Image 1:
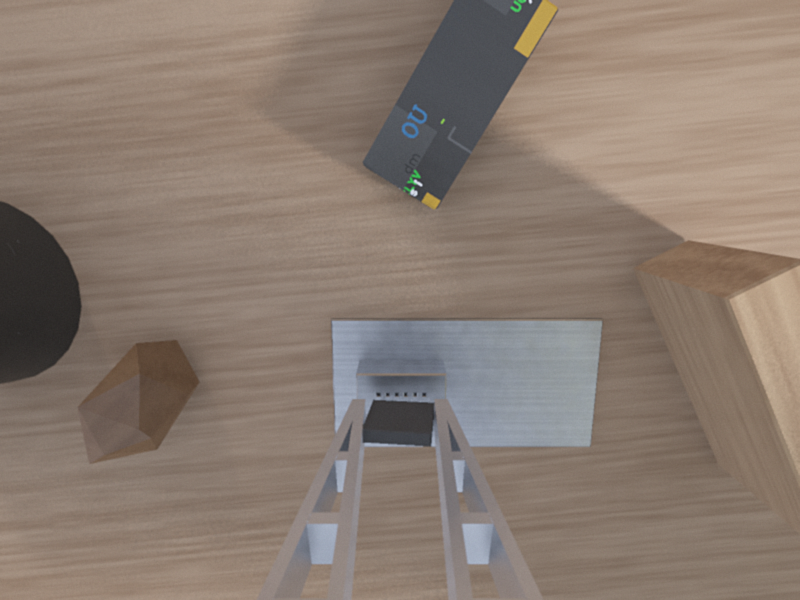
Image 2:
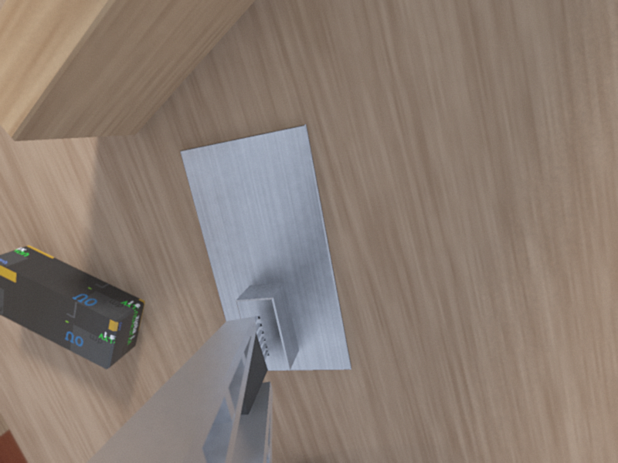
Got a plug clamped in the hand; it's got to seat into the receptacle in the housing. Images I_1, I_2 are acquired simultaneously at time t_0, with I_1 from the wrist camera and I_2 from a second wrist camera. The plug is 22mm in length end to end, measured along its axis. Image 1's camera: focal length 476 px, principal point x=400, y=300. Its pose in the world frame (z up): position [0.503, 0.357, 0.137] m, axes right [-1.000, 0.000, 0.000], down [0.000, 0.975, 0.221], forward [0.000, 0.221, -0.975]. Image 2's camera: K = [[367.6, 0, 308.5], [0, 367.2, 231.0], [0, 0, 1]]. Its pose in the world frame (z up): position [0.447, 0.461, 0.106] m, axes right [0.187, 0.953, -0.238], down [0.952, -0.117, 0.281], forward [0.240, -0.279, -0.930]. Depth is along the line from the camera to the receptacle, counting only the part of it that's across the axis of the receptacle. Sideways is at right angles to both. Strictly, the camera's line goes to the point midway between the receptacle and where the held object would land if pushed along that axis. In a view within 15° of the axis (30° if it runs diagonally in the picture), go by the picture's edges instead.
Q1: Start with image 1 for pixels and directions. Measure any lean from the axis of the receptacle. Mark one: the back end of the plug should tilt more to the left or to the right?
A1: right

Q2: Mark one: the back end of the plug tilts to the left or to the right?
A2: left

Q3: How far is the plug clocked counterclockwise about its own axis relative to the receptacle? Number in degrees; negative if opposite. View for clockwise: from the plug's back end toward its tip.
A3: 0.0

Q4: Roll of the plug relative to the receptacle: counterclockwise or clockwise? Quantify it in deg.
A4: 0.0 deg

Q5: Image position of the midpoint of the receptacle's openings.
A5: x=401, y=394

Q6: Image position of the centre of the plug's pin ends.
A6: x=405, y=397

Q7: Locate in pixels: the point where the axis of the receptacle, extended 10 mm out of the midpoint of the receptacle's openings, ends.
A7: x=401, y=410

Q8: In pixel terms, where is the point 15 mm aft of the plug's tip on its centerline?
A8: x=399, y=423

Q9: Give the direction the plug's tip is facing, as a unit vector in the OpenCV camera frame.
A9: [0.11, -0.22, 0.97]

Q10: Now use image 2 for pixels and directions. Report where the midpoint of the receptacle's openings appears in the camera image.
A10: x=262, y=336

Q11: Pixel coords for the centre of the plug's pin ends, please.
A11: x=262, y=334

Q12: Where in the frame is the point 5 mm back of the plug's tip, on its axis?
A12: x=256, y=345

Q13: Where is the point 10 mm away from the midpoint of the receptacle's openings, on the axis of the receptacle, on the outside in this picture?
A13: x=250, y=355

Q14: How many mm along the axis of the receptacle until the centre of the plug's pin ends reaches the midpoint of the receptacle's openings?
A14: 1 mm

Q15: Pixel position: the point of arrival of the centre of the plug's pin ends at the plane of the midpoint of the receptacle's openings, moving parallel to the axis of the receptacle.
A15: x=263, y=332

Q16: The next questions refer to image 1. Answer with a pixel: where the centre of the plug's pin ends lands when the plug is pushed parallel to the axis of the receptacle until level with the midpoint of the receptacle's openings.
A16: x=405, y=396

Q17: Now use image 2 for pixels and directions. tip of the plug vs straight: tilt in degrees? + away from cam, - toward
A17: -4.5°

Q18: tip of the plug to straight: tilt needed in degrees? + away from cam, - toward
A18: +4.5°
